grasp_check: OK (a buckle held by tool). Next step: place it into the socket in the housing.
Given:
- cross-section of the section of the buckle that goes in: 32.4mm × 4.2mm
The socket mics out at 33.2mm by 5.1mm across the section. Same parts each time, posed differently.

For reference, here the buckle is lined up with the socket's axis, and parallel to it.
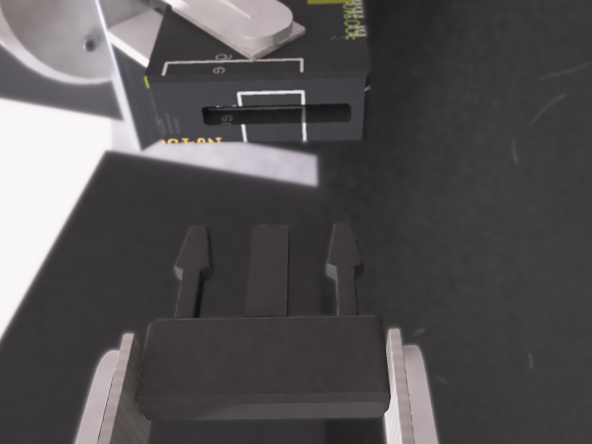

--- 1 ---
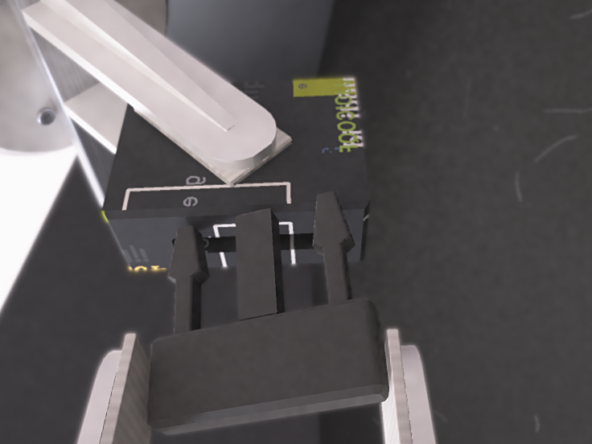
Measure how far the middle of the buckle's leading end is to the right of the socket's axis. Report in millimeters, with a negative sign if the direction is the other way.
-0.8
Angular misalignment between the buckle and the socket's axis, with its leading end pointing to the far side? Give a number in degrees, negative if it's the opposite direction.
-7
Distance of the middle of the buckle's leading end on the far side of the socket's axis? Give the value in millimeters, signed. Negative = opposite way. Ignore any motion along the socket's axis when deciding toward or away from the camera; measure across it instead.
-9.6
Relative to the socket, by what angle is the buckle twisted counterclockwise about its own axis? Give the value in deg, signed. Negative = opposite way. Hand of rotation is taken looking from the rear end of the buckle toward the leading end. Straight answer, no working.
16
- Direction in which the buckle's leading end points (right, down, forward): [-0.08, -0.86, 0.50]

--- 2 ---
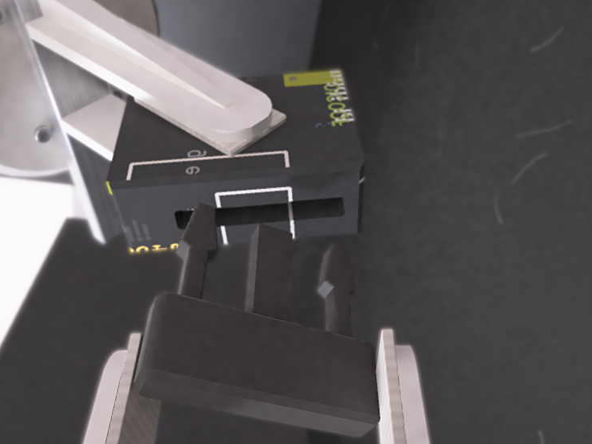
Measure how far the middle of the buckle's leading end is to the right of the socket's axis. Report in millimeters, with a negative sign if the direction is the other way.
1.8
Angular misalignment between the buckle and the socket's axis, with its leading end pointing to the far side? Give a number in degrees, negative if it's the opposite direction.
-4
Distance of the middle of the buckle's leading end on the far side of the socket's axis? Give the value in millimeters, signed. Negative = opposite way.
-2.3
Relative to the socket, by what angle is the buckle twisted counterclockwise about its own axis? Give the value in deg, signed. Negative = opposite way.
-26
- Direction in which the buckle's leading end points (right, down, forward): [0.00, -0.74, 0.67]

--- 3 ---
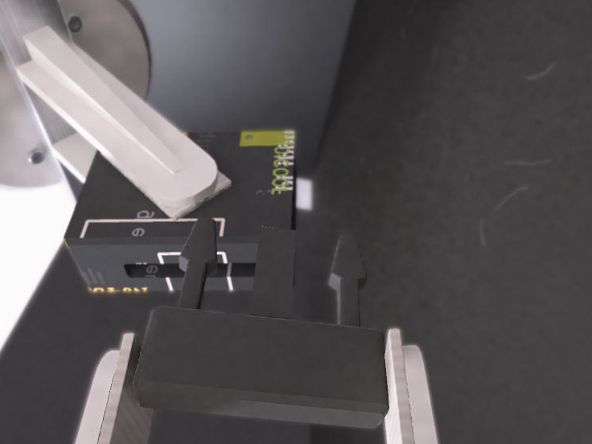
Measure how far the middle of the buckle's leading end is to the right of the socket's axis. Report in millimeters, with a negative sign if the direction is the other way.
14.3
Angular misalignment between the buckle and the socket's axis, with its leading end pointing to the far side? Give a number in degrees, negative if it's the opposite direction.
1
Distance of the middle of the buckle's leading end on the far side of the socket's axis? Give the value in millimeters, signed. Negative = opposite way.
-23.3
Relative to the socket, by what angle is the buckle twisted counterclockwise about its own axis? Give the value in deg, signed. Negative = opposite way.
-10
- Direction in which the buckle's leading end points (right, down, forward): [0.03, -0.74, 0.68]

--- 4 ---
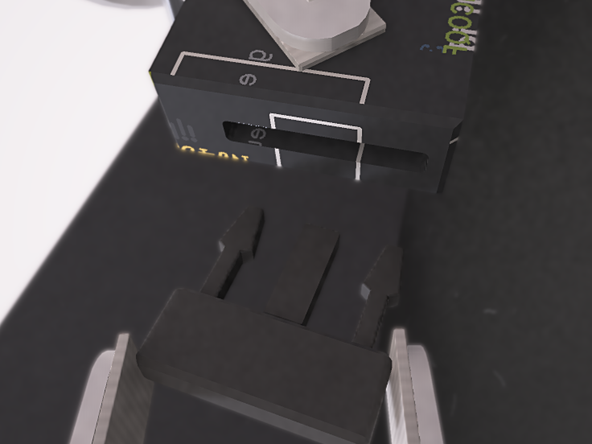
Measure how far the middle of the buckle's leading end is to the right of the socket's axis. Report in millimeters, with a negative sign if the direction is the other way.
4.1
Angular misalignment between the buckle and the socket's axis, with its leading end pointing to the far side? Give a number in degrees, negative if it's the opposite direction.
7
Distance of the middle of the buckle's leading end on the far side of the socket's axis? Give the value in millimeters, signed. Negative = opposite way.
15.5
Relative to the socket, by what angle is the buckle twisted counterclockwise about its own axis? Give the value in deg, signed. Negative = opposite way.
0
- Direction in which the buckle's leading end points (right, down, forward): [0.35, -0.75, 0.57]

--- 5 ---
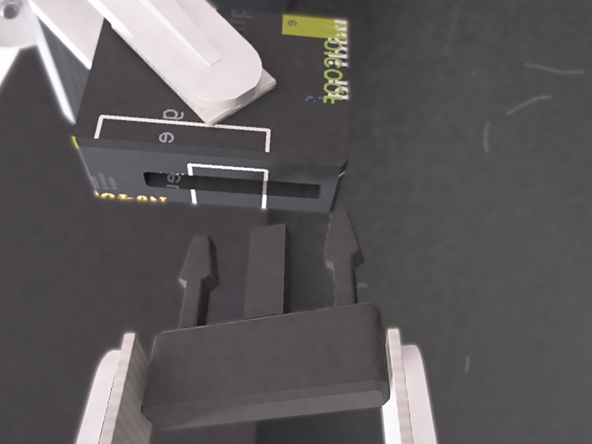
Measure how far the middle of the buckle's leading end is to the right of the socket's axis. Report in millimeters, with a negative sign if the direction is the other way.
7.6
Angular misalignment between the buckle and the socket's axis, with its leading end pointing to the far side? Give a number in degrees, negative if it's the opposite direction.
13
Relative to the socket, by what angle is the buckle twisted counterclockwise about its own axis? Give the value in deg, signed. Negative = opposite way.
20
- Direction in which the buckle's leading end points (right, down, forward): [0.00, -0.76, 0.65]
